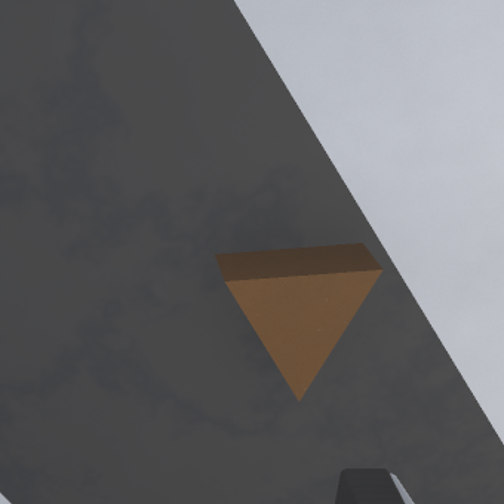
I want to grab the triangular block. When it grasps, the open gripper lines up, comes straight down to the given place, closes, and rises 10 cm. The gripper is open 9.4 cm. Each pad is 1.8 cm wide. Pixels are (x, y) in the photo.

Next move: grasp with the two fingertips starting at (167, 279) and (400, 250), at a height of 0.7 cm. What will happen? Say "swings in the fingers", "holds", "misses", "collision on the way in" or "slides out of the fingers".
holds
